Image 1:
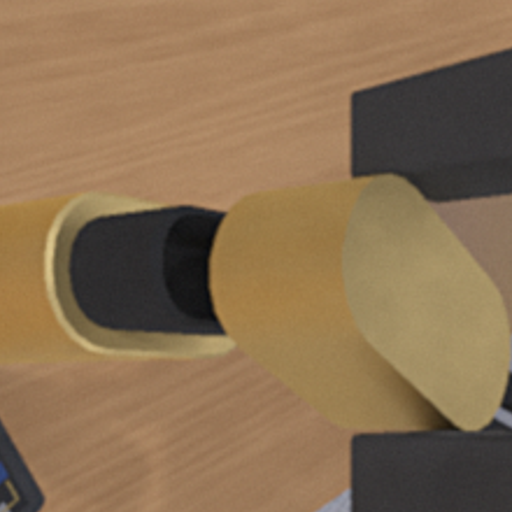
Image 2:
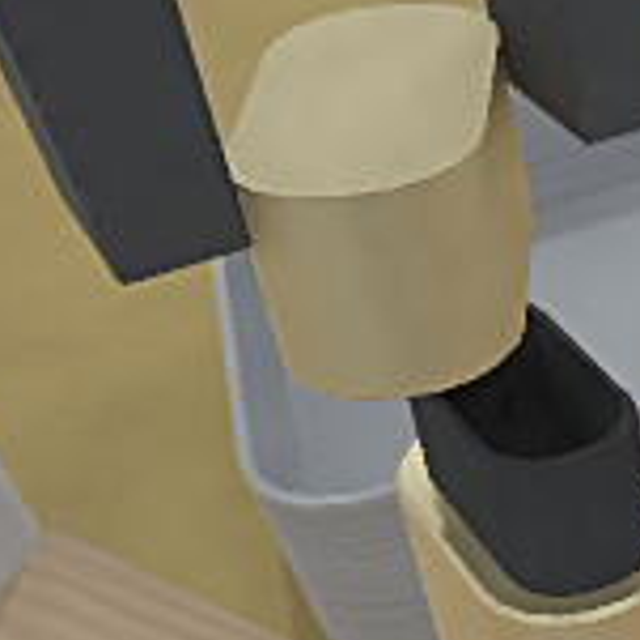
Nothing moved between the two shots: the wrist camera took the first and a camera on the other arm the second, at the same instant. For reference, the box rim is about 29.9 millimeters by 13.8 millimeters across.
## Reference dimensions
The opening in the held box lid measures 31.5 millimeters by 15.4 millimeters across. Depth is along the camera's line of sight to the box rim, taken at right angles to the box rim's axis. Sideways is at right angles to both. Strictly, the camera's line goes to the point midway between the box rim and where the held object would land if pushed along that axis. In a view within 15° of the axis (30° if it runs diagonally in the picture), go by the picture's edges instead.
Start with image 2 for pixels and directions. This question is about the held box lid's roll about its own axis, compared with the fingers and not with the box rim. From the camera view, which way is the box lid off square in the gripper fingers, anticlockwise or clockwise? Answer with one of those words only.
clockwise

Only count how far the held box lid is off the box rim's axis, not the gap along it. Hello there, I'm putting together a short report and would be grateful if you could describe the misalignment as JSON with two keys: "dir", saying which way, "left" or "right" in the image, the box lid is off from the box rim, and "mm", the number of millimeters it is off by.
{"dir": "left", "mm": 5.9}

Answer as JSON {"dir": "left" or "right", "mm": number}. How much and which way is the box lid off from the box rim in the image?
{"dir": "left", "mm": 5.9}

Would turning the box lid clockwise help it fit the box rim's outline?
No.

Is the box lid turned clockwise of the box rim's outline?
Yes.
